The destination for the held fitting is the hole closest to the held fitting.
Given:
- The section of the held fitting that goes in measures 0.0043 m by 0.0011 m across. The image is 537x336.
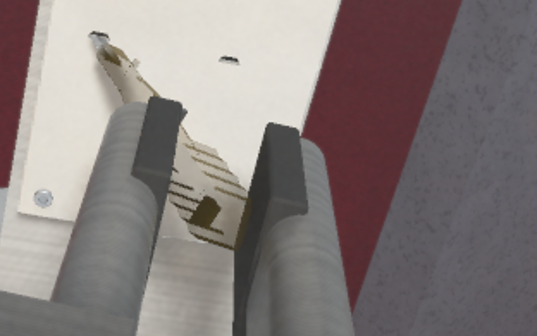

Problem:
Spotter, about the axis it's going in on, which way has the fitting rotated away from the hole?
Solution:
Clockwise
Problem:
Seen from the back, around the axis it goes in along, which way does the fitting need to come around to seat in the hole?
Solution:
Counterclockwise
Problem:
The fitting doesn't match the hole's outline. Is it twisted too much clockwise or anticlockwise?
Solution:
clockwise
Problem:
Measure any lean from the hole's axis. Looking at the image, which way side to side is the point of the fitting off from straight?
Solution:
Left
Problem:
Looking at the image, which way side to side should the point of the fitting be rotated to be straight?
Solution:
Right
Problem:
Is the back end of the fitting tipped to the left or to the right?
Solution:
right
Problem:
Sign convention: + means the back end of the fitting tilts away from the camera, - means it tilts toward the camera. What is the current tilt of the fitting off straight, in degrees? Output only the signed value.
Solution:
+3.6
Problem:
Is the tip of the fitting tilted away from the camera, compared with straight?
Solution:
No
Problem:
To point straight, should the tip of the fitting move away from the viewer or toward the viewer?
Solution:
away
